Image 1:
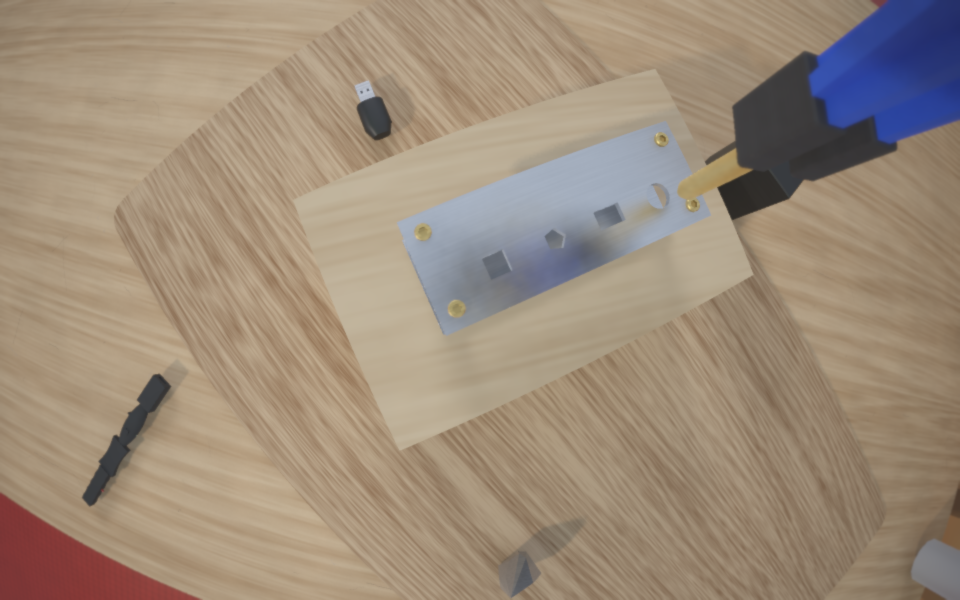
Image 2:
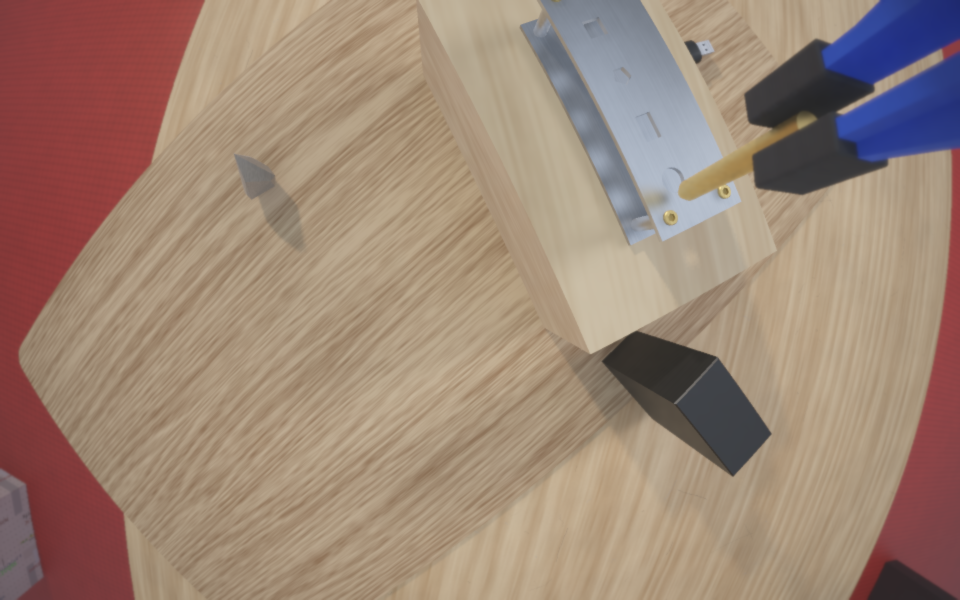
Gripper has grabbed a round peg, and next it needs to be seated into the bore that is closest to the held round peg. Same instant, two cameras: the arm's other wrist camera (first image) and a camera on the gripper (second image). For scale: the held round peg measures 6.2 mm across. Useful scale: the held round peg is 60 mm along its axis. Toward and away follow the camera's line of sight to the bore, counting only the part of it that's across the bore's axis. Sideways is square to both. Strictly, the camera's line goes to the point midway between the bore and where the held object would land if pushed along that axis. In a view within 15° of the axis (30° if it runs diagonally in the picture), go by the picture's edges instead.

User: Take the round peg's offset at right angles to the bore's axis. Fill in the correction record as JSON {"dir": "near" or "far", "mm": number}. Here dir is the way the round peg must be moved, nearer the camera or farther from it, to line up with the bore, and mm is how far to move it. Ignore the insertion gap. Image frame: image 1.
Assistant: {"dir": "near", "mm": 4.4}
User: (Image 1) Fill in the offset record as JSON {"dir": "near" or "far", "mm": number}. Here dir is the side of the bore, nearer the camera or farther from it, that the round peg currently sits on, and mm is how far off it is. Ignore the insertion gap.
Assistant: {"dir": "far", "mm": 4.4}
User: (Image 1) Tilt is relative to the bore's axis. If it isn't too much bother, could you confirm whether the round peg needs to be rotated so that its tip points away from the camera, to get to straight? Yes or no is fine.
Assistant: No
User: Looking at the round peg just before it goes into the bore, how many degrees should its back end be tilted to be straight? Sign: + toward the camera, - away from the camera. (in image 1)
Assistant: -5°
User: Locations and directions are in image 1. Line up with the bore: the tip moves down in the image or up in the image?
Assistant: Up
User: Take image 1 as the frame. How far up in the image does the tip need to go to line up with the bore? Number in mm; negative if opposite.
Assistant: +2.7
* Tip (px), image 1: (682,192)
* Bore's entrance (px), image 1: (658,195)
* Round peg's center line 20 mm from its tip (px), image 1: (713,175)
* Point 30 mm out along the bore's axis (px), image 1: (709,165)
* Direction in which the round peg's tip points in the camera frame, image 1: [-0.02, 0.02, 1.00]
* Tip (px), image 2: (682,193)
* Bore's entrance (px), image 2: (673,179)
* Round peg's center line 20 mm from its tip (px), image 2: (714,176)
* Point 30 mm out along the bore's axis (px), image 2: (724,160)
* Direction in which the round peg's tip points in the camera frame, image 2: [-0.02, 0.02, 1.00]
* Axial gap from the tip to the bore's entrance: 6.2 mm
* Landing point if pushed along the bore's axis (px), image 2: (673,196)
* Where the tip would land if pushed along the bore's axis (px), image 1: (672,197)
